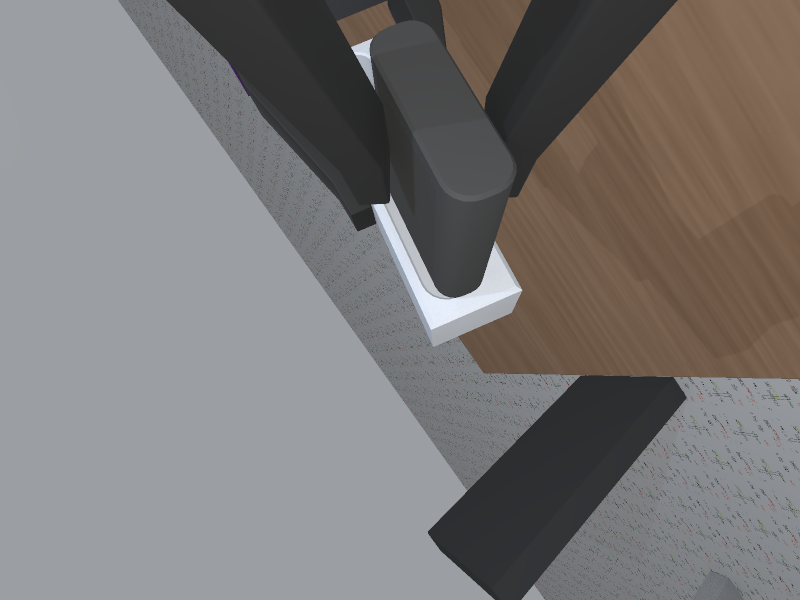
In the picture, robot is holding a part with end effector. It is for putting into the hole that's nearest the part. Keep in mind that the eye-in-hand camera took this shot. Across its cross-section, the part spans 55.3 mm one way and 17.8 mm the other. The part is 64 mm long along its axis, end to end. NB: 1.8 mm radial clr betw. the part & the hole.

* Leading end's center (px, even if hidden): (434, 230)
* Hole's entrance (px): (427, 225)
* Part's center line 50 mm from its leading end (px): (437, 140)
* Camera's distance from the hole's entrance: 17.0 cm
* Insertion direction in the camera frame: [0.10, 0.31, 0.94]
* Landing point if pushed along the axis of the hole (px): (434, 232)
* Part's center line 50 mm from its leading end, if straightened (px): (429, 143)
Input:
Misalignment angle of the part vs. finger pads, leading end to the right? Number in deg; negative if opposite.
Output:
-2
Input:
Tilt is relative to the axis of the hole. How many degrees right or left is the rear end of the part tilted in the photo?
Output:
2° right.
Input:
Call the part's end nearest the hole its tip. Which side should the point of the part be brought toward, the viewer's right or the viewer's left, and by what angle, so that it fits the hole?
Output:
The viewer's right, 2°
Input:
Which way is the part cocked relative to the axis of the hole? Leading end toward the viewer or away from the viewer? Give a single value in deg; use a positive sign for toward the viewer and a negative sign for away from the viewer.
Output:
1
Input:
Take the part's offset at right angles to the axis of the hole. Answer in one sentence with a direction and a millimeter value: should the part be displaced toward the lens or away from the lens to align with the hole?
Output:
It should be displaced 3 mm away from the lens.
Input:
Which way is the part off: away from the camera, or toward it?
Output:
toward
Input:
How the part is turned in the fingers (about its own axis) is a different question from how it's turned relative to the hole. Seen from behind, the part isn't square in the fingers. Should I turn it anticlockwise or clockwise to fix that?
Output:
clockwise
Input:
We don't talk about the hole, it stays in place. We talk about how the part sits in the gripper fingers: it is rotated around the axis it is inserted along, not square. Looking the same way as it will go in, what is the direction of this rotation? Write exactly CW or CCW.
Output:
CCW
